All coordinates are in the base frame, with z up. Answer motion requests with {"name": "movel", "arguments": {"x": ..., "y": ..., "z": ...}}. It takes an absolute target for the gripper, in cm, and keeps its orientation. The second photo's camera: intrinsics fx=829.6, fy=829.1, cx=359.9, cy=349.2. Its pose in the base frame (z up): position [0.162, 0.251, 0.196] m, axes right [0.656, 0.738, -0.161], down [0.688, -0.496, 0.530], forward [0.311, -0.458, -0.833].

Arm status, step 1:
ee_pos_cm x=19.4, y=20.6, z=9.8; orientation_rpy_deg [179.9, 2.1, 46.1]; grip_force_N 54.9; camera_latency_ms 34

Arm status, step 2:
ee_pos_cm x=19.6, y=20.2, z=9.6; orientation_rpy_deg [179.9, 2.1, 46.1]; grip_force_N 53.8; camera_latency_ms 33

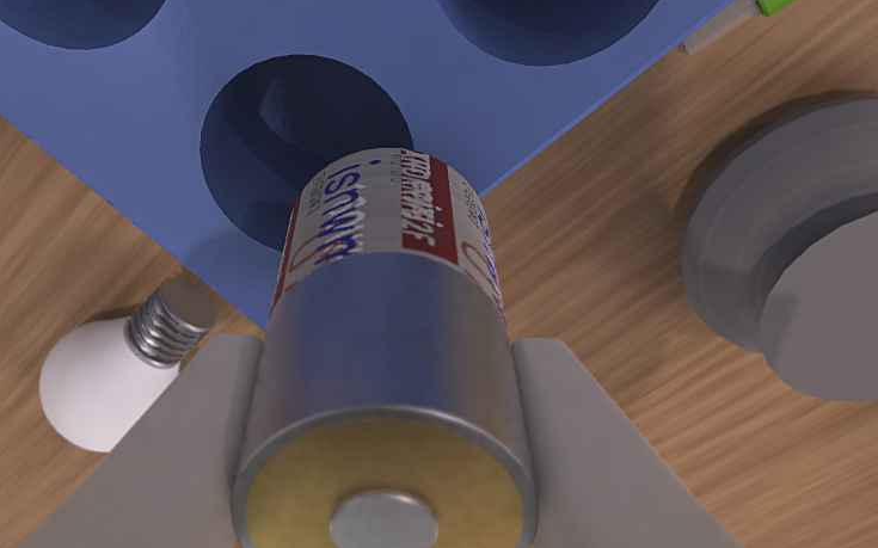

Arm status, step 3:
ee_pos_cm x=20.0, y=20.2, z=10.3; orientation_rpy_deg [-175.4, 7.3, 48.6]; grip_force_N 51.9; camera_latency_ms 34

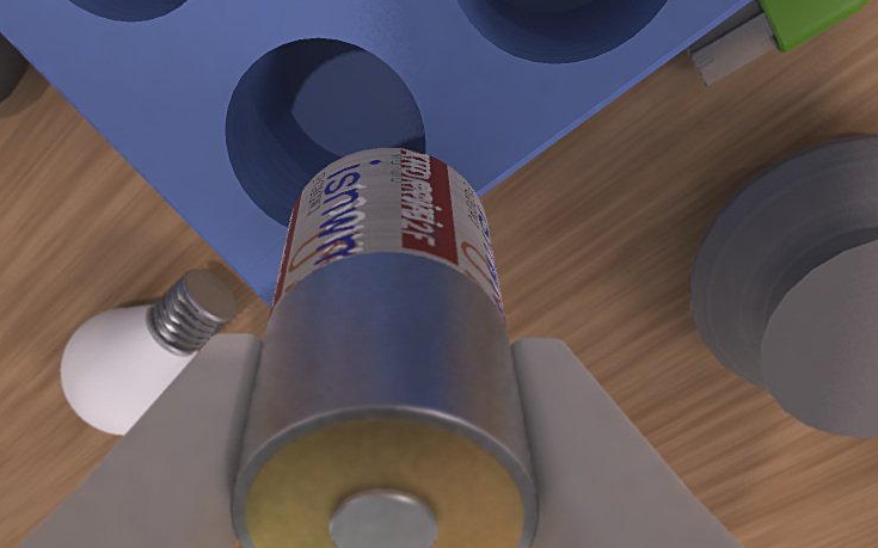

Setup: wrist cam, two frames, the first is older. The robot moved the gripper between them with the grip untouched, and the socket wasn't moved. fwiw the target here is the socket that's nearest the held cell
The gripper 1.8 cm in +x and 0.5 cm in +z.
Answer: {"name": "movel", "arguments": {"x": 21.8, "y": 20.2, "z": 10.8}}
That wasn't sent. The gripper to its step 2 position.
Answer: {"name": "movel", "arguments": {"x": 19.6, "y": 20.2, "z": 9.6}}
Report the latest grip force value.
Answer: 51.9 N
